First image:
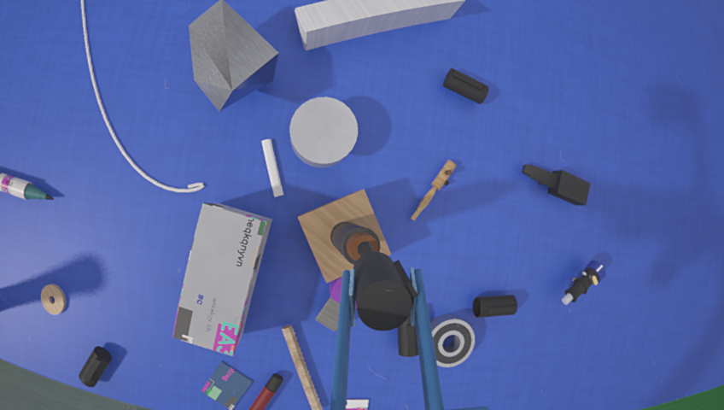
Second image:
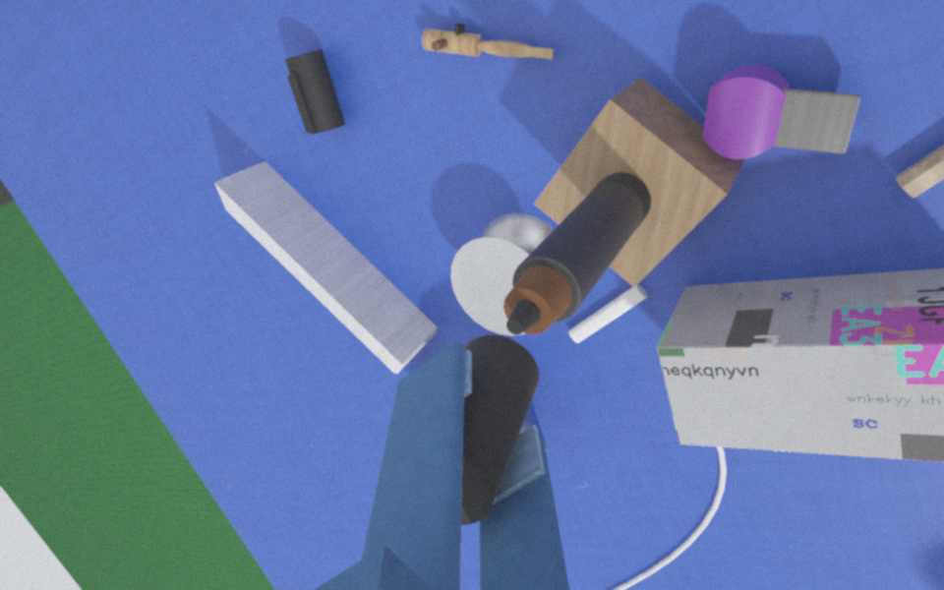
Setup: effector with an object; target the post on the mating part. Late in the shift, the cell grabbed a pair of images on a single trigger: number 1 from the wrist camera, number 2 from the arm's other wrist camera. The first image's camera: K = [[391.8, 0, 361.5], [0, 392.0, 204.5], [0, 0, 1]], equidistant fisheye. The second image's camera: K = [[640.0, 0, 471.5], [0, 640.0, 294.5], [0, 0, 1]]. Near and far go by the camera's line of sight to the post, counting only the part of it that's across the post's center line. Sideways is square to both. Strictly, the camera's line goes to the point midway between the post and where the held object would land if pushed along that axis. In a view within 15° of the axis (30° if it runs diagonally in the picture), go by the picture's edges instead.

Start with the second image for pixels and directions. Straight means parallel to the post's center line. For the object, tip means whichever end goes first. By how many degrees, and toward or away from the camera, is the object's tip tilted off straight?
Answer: 6 degrees, away from the camera.

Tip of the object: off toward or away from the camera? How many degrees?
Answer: Away, 6°

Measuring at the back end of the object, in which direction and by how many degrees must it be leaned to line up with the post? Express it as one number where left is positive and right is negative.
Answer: +8°

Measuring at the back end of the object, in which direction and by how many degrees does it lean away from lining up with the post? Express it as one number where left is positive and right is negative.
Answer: -8°

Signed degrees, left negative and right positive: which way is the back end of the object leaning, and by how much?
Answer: +8°

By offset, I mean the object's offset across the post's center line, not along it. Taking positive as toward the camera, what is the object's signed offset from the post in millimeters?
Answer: +5.8 mm

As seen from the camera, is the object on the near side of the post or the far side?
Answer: near

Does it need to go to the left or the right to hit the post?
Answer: left

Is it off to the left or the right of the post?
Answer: right
